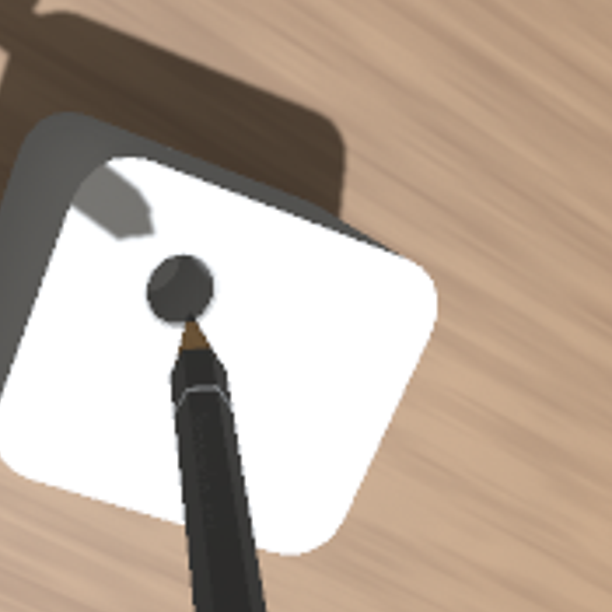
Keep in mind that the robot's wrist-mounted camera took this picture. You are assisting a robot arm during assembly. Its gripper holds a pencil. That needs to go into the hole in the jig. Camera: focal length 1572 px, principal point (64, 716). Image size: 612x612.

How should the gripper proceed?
Tilt the pencil's back end 11° to the right and 10° toward the top of the picture, pivoting on its leading end. Shift the pencil 4.7 mm to the right and 1.9 mm toward the bottom of the picture. Then slide it straight in.
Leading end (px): (190, 315)
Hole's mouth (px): (181, 290)
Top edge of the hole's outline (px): (182, 255)
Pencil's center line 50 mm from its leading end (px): (212, 480)
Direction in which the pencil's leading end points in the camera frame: [0.01, -0.62, 0.78]
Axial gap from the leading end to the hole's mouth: 22.9 mm
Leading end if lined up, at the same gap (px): (218, 326)
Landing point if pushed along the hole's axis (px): (154, 280)
